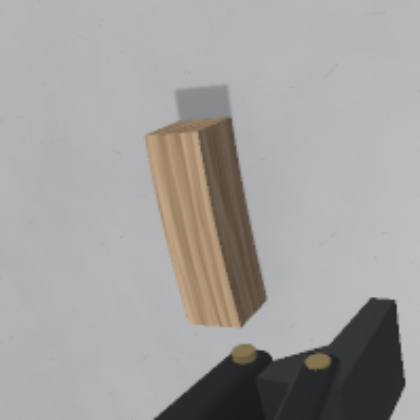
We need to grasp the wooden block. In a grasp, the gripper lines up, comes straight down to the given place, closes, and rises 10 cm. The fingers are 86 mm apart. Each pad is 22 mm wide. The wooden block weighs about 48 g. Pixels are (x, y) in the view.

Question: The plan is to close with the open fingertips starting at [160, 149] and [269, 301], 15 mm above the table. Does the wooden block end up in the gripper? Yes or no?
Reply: No
